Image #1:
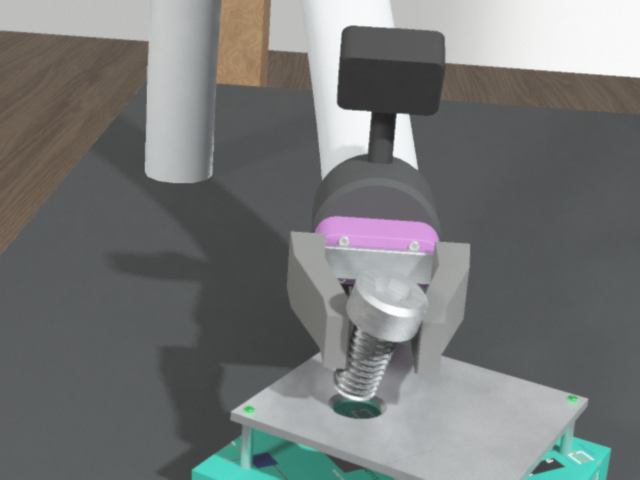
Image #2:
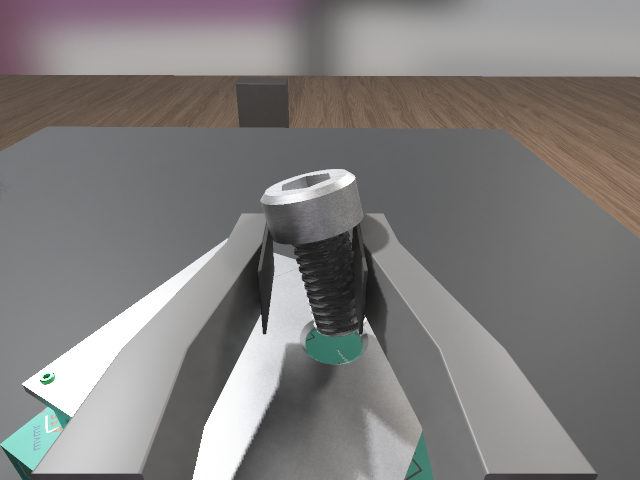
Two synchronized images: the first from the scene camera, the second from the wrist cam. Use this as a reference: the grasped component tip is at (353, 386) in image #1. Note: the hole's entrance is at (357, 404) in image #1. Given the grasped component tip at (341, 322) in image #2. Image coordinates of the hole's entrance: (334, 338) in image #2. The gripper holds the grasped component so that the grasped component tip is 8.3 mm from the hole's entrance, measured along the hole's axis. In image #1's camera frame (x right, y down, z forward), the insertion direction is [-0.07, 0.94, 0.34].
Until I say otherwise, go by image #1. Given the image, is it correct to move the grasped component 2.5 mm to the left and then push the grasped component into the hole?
No. That move goes the wrong way. Tilt the grasped component's top 14.4 degrees to the left and 10.5 degrees away from the viewer, pivoting on its bottom. Shift the grasped component 2.5 mm to the right. Then slide it straight in.
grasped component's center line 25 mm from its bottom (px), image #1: (371, 341)
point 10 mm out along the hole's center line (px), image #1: (359, 384)
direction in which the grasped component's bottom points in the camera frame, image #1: [-0.30, 0.82, 0.50]
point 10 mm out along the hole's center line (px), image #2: (334, 317)
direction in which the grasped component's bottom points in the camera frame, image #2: [0.24, 0.91, 0.34]
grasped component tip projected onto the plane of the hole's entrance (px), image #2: (340, 339)
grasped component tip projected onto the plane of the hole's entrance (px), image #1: (351, 404)

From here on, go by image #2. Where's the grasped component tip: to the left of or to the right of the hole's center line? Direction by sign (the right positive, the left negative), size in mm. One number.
2.5

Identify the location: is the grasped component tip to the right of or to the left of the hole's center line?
right

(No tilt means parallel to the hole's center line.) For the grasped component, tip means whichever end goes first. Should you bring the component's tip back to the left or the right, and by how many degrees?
The left, 14.8°
